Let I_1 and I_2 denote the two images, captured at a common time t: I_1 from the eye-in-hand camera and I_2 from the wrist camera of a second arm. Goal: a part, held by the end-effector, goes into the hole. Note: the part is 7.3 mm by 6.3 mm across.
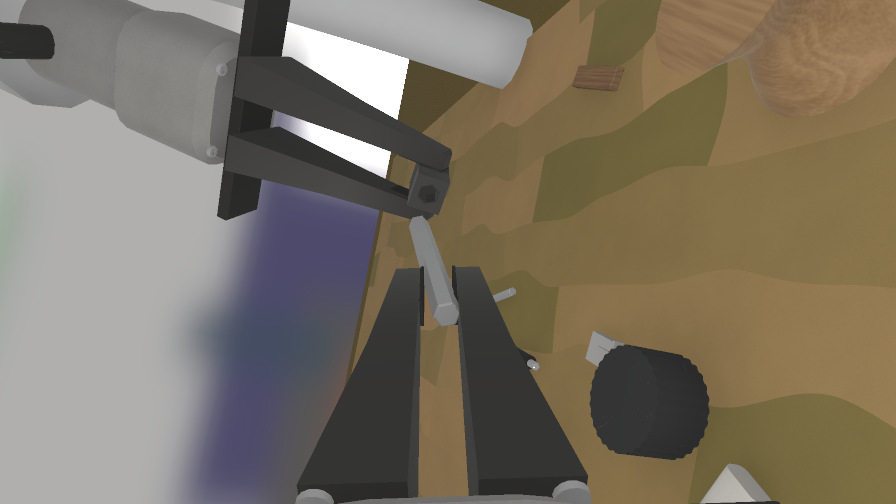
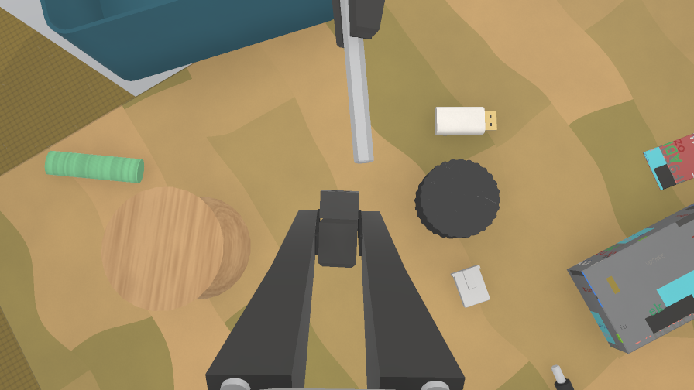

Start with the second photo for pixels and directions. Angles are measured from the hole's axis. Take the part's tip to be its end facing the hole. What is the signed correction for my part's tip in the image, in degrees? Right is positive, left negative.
-7°
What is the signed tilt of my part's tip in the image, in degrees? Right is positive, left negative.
7°
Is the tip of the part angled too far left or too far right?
Too far right
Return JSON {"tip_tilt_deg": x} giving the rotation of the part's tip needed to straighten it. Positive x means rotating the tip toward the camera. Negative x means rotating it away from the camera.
{"tip_tilt_deg": -5}
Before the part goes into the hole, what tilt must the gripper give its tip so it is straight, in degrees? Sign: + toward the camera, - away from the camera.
-5°
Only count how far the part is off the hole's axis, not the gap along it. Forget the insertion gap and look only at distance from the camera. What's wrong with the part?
Too close to the camera.
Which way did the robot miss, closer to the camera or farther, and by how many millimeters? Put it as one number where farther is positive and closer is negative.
-1.3 mm
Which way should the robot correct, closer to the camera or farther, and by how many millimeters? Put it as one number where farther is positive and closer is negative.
+1.3 mm
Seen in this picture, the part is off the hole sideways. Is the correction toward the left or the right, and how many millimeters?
Toward the left, 8.1 mm
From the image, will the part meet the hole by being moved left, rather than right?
Yes
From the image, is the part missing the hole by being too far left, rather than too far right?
No
